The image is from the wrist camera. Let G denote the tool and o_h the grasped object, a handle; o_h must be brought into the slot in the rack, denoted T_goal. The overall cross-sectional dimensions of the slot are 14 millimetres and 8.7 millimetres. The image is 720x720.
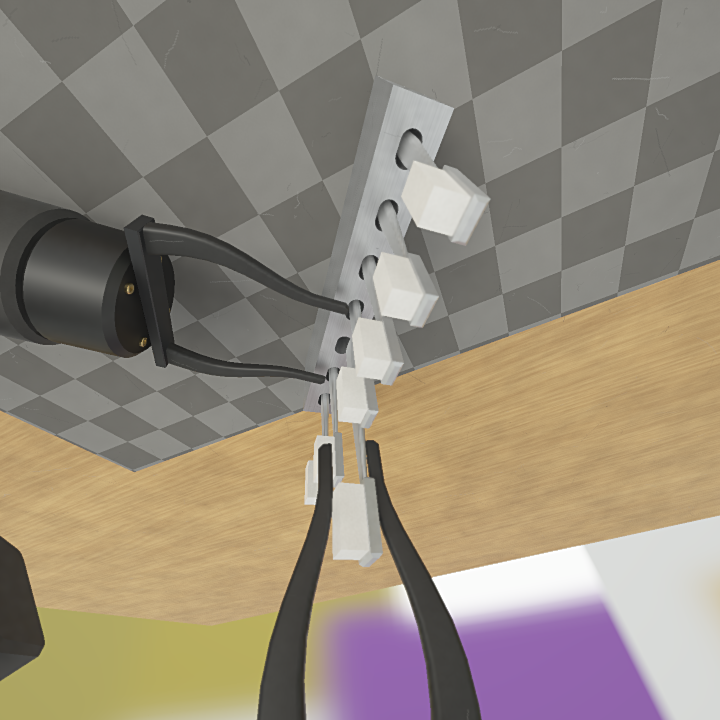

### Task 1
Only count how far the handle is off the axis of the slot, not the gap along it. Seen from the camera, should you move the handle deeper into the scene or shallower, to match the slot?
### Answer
Deeper

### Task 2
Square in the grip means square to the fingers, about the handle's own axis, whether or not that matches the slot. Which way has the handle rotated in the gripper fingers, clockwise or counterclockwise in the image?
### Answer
Clockwise

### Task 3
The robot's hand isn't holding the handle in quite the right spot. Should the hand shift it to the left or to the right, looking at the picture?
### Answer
It should shift it to the left.
